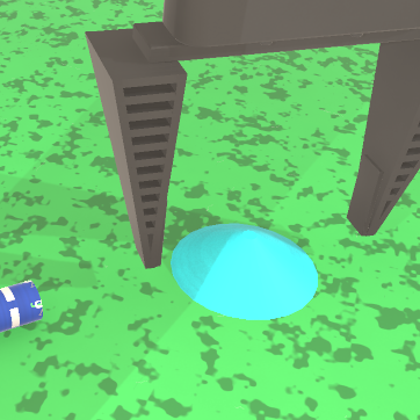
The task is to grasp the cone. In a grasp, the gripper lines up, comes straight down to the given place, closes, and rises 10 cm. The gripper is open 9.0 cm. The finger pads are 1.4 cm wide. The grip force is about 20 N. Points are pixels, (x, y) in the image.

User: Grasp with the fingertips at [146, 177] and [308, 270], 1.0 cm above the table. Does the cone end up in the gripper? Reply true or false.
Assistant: false
